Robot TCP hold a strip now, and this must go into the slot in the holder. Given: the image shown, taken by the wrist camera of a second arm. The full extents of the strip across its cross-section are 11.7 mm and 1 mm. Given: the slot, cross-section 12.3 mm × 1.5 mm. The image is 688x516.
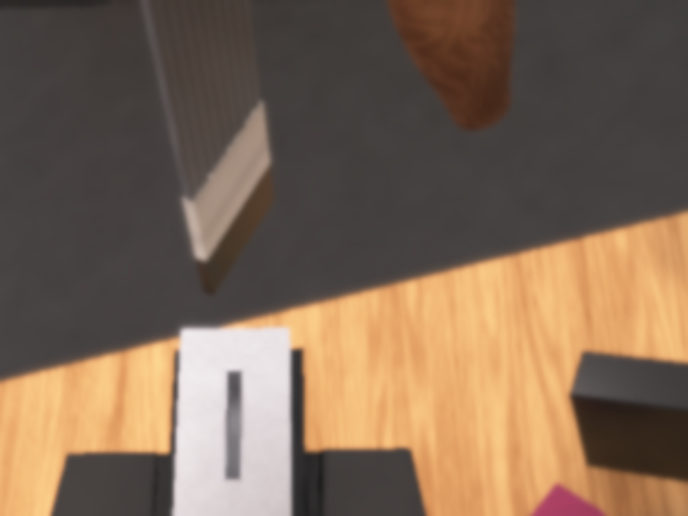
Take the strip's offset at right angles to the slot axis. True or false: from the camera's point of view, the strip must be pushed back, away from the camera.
False

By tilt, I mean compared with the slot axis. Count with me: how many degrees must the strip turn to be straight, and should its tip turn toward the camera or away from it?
5 degrees, away from the camera.

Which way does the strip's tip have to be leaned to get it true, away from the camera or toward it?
Away

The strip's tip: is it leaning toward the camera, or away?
toward

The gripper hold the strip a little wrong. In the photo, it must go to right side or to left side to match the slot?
Left side

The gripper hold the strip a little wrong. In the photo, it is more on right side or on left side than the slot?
Right side

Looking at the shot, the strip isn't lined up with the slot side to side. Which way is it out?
Right

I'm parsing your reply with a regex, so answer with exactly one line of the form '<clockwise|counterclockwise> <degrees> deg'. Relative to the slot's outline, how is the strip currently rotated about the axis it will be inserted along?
clockwise 25 deg

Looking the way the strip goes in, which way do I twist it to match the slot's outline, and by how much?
Counterclockwise, 25°

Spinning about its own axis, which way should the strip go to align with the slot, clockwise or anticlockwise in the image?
It should go anticlockwise.

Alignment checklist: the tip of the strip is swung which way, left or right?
right
